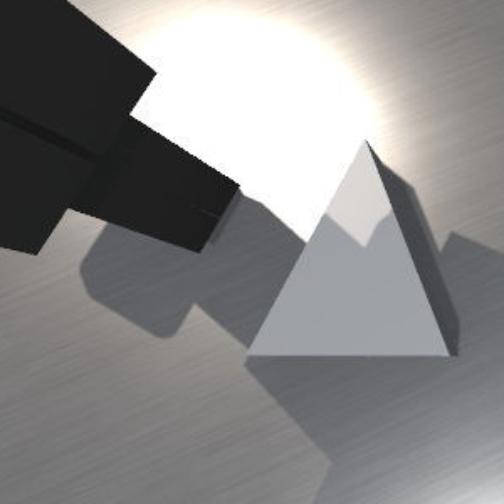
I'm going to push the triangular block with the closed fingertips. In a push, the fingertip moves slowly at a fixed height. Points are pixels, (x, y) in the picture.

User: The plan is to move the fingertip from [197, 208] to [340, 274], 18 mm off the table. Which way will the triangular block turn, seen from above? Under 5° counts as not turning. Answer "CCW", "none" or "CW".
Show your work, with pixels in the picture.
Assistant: In the picture, it goes mostly right.
The center of mass is at [364, 283]. Projected to the push's height, it's at [357, 280].
The push's line passes through the center of mass.
Pushing right, through the center of mass, slides it with almost no turn.
Answer: none
